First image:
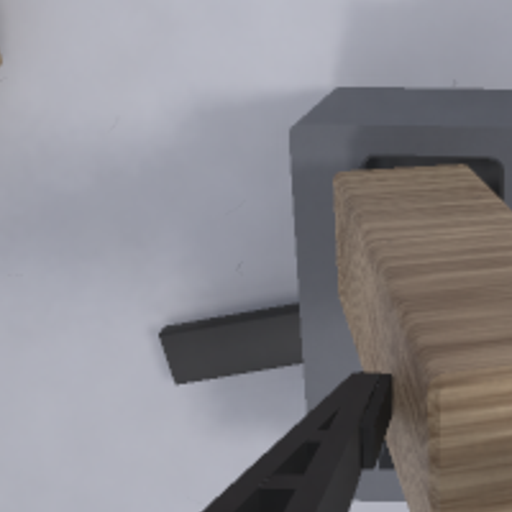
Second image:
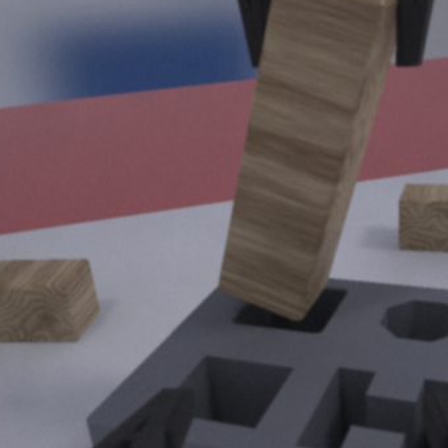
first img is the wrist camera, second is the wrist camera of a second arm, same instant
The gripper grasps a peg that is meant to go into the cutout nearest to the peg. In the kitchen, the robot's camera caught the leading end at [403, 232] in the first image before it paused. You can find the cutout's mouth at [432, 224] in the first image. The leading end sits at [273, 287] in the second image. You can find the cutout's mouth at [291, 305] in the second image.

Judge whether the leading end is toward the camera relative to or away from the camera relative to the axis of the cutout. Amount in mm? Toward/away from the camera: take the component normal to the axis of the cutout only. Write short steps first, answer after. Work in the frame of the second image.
The second image: leading end at [273, 287], cutout at [291, 305]
The first image: leading end at [403, 232], cutout at [432, 224]
Let g be the gap along the axis, d the offset away from the second image's camera, and s the offset to the right in the second image
s ≈ -5.6 mm
In the second image it looks 6.7 mm out along the axis: 0.88 g + 0.47 d + 0.01 s = 6.7
In the first image it looks 3.5 mm out along the axis: 0.32 g - 0.73 d - 0.61 s = 3.5
Solving: g = 6.3 mm, d = 2.6 mm
Final answer: away, 2.6 mm
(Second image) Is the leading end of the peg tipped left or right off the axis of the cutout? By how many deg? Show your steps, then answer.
Leading end at [273, 287]
50 mm back along its center line: [305, 155]
If it were straight, that would be at [260, 147]
The difference has a component of 43.8 px right
At about 3.17 px/mm, that's 43.8 / 3.17 = 13.8 mm
Its rear end leans asin(13.8 / 50) = 16° that way, so its leading end points left
Final answer: left, 16 deg
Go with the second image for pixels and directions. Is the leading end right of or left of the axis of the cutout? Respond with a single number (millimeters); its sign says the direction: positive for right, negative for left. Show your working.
Leading end at [273, 287], cutout at [291, 305]
Gap along the axis ≈ 6.3 mm
Pushed straight in, it lands at [275, 303]
Its miss has a component of 15.8 px left
Scale that way ≈ 2.84 px/mm
Offset = 15.8 / 2.84 = 5.6 mm
Final answer: -5.6
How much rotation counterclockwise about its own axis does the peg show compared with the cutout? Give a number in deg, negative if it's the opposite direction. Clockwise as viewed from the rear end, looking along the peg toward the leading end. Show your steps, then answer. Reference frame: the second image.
Across its leading end, its midline runs from [237, 272] to [311, 302]
Matched to the cutout, that would run from [237, 272] to [311, 302]
So it's rolled about 0°
Final answer: 0
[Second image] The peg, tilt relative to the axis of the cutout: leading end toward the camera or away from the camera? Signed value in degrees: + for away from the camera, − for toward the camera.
7
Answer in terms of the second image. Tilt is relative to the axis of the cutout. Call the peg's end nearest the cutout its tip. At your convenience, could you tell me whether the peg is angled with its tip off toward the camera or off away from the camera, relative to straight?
Away
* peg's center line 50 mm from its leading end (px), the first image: [454, 316]
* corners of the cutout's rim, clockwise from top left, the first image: [363, 157], [500, 160], [499, 288], [367, 285]
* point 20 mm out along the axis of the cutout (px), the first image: [424, 253]
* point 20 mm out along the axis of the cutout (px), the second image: [287, 253]
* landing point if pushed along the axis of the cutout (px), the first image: [406, 223]
